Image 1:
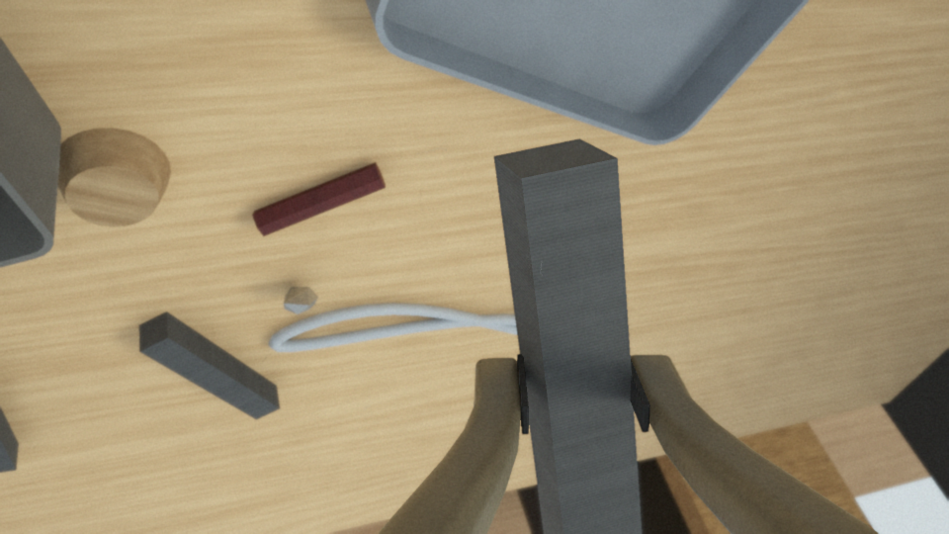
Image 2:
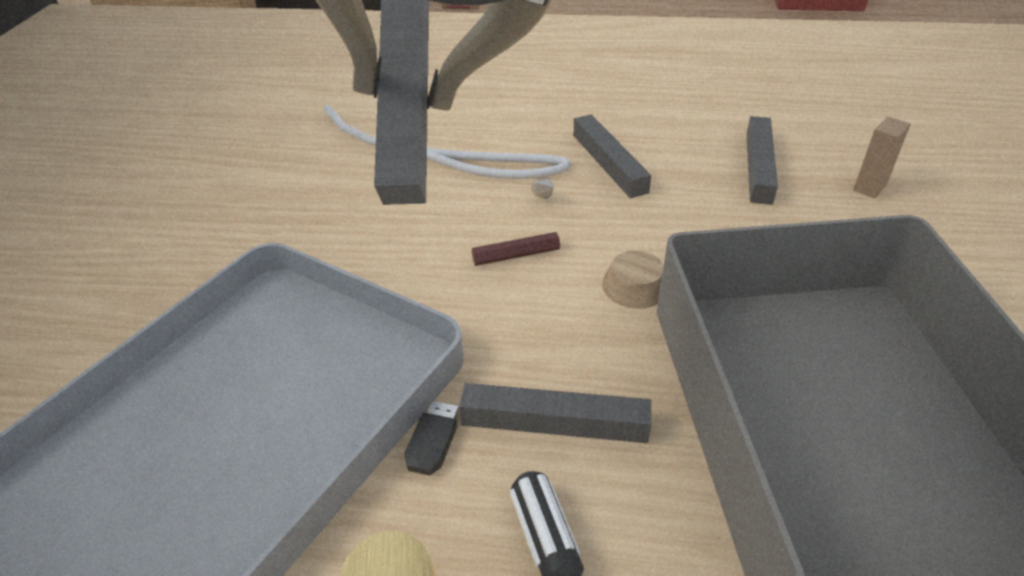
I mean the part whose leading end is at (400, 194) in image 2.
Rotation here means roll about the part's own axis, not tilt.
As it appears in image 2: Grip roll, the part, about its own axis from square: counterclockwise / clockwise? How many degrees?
Counterclockwise, 15.3 deg
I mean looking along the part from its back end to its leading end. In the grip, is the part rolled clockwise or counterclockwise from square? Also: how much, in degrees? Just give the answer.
Clockwise, 15.3 deg
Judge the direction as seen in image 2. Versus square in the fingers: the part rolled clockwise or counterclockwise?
Counterclockwise
